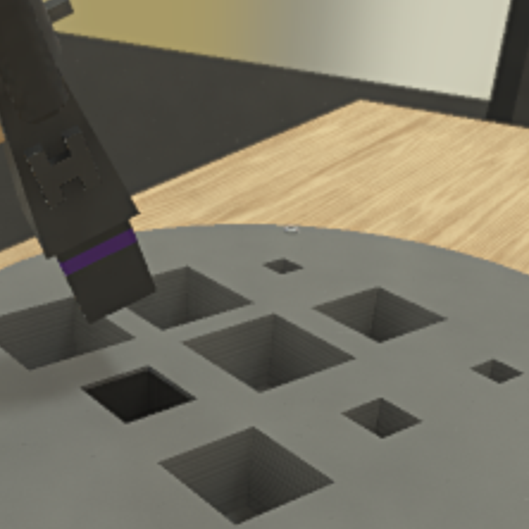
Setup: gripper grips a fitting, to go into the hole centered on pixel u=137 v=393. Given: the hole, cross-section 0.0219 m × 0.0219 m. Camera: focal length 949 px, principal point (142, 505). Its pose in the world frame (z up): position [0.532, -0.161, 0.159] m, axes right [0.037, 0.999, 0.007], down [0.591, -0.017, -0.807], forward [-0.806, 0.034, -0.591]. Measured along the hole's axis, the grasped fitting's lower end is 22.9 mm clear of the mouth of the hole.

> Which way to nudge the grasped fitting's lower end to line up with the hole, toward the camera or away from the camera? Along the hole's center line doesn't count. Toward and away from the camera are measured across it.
Toward
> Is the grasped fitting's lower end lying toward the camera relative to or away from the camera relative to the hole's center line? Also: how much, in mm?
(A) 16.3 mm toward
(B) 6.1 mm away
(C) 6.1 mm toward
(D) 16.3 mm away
D
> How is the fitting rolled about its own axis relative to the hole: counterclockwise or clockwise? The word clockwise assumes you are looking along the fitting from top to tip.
Clockwise
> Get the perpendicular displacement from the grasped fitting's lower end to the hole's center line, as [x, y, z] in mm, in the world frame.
[16.4, 6.3, 0.0]
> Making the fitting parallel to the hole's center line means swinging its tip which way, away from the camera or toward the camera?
Toward
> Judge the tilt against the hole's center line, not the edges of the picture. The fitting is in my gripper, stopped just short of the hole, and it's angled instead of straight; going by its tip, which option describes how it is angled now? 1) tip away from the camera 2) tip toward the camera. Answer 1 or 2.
1
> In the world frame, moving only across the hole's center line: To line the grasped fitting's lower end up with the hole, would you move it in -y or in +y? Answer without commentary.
+y
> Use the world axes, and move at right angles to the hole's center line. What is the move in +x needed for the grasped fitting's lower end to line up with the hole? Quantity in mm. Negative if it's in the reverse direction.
+16.4
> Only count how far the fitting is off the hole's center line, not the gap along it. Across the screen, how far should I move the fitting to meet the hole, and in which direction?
6.7 mm to the right
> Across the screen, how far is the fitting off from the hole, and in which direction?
6.7 mm to the left
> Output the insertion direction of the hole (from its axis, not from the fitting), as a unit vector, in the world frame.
[0.00, 0.00, -1.00]
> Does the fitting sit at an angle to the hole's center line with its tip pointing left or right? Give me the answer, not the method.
Right
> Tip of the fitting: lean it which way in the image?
Left
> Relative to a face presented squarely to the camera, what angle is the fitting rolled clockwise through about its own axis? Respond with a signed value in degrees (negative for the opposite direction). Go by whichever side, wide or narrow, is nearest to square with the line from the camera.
-3.6
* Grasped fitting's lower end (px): (112, 290)
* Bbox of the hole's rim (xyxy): [83, 367, 193, 421]
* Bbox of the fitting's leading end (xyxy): [72, 258, 155, 324]
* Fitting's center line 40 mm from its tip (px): (57, 161)
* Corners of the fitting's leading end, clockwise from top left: (72, 289), (134, 258), (155, 292), (90, 324)
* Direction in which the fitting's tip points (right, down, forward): [0.32, 0.63, 0.71]
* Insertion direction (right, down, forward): [-0.01, 0.81, 0.59]
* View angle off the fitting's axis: 56.9°
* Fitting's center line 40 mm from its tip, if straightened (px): (111, 139)
